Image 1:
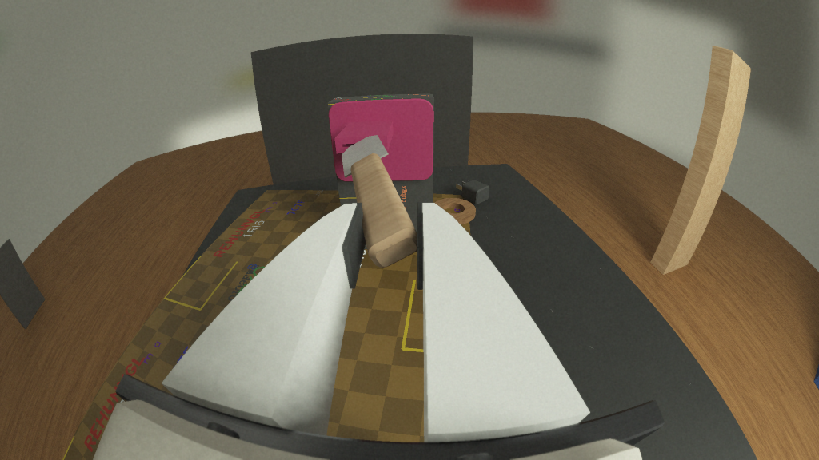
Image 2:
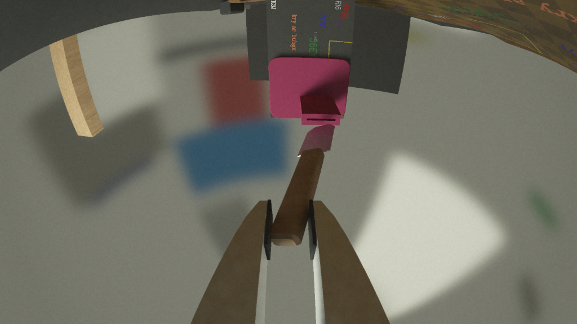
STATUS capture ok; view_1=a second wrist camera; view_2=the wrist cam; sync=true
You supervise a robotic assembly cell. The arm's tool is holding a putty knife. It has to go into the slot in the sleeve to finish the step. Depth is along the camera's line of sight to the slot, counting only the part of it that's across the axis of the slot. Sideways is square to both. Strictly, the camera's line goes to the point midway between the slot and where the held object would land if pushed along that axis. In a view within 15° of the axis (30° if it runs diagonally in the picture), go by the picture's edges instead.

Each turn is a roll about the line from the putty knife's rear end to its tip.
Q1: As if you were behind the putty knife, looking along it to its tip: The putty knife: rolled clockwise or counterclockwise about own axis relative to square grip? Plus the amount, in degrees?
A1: 23° counterclockwise
